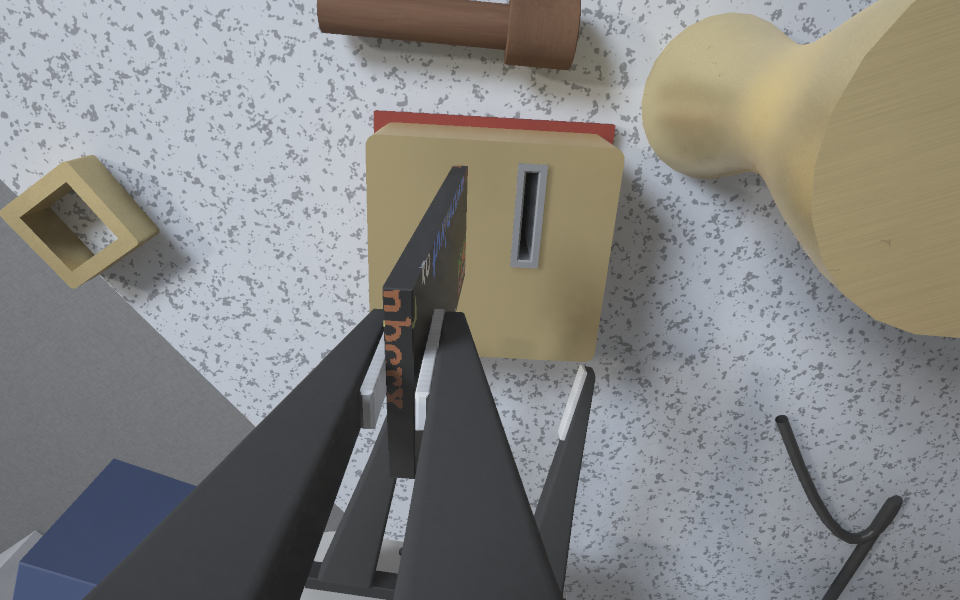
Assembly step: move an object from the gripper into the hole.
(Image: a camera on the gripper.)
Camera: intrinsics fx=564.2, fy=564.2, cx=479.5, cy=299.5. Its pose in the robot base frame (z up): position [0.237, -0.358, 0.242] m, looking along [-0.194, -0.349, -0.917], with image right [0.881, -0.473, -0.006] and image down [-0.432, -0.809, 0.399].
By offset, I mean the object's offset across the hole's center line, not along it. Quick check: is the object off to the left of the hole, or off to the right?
It's off to the left.

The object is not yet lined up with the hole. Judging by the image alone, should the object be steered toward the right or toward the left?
Toward the right

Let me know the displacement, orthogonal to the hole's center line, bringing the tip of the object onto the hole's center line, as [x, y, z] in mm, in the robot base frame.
[15.6, -19.8, 0.0]

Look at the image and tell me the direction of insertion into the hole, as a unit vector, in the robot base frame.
[0.00, 0.00, -1.00]

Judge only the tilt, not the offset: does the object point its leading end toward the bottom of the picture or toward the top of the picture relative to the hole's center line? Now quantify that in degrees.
0 degrees

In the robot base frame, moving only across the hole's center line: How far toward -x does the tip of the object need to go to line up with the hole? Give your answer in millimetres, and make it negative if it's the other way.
-15.6

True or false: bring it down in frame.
True

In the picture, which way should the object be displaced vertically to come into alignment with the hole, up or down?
Down

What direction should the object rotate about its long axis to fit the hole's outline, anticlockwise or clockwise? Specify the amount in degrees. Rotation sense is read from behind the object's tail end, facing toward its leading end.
Clockwise, 1 degree
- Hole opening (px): x=528, y=218
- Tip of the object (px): x=459, y=221
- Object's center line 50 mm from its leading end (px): x=435, y=289
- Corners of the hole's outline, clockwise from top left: x=526, y=172, x=539, y=173, x=530, y=260, x=518, y=260
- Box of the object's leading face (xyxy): [451, 165, 468, 274]
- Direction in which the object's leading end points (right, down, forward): [0.06, -0.40, 0.91]
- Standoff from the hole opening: 41.1 mm
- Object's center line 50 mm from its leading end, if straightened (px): x=449, y=288
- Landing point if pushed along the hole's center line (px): x=464, y=190
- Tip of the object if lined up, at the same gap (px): x=538, y=255
